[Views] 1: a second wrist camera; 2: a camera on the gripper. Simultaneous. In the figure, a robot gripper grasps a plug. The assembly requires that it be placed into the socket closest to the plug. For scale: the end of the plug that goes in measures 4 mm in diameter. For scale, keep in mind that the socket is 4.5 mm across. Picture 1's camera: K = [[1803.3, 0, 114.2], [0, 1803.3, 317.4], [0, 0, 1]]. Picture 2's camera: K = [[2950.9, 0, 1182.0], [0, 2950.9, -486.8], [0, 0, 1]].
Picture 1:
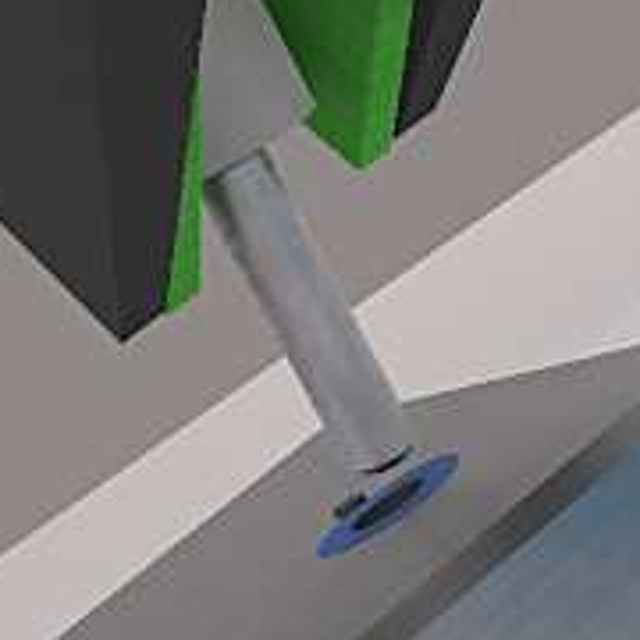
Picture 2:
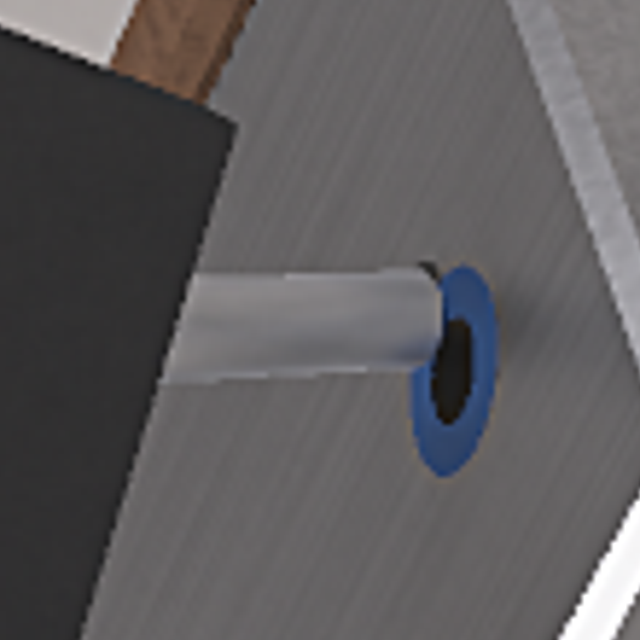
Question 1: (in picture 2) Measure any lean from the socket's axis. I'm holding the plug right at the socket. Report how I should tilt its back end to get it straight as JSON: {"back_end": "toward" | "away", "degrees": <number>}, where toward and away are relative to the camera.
{"back_end": "away", "degrees": 10}

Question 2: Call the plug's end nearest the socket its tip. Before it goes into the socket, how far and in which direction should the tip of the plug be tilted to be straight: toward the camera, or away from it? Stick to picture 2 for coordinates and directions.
10° toward the camera

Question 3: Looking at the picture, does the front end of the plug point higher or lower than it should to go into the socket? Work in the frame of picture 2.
higher

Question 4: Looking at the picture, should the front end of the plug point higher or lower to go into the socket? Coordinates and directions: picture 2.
lower
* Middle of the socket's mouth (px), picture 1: (388, 505)
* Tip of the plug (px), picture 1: (386, 460)
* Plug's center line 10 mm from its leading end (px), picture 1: (296, 292)
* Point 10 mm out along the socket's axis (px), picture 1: (272, 345)
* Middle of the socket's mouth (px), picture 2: (453, 370)
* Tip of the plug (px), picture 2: (428, 318)
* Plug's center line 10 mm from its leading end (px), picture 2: (214, 328)
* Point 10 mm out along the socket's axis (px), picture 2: (225, 361)
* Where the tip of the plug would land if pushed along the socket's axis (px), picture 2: (462, 320)
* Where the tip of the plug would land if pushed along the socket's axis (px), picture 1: (404, 485)

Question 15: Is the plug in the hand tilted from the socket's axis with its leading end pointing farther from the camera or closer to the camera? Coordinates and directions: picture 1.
Farther

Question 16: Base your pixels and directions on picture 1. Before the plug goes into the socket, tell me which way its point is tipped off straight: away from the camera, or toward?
Away

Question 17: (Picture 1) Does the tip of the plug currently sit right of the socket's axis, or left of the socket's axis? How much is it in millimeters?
1.3 mm right

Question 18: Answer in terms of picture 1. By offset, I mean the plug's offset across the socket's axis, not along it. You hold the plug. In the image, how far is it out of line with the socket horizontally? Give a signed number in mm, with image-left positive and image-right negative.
-1.3 mm
